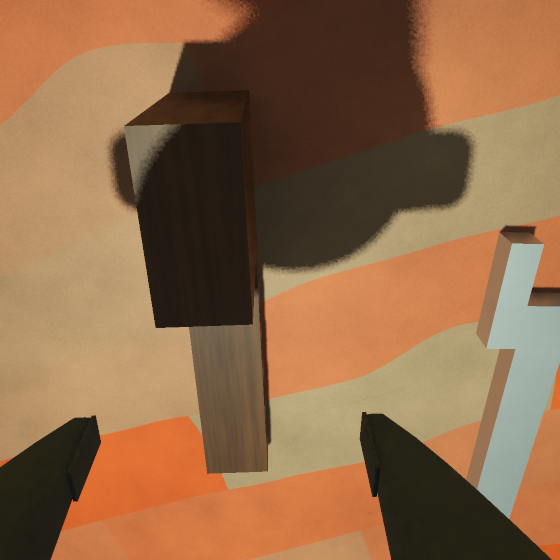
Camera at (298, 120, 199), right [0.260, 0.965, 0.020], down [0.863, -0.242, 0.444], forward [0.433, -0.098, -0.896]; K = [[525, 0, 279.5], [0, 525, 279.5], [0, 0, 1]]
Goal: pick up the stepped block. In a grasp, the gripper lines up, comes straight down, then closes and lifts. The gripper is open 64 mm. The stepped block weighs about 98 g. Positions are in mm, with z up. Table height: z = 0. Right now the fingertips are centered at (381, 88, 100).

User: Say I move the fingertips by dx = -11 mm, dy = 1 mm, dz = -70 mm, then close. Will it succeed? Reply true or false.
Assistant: true
